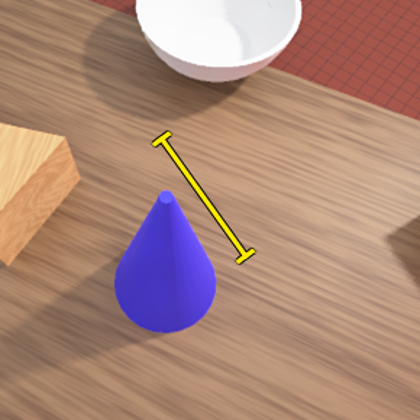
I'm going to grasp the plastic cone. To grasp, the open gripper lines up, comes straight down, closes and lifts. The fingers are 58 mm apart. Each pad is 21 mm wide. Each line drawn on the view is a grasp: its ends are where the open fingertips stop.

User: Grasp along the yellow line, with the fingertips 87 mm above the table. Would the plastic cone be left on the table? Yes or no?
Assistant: Yes
